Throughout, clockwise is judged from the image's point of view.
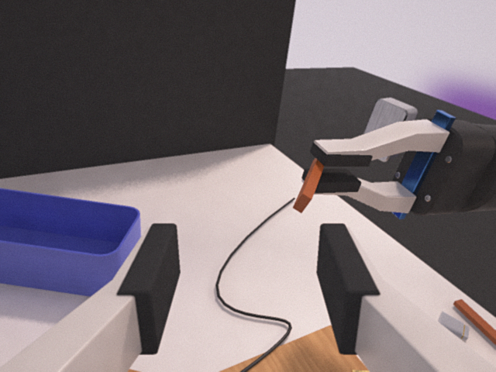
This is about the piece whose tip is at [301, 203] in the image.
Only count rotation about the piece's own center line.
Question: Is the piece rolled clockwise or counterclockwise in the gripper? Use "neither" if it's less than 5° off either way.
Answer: Clockwise
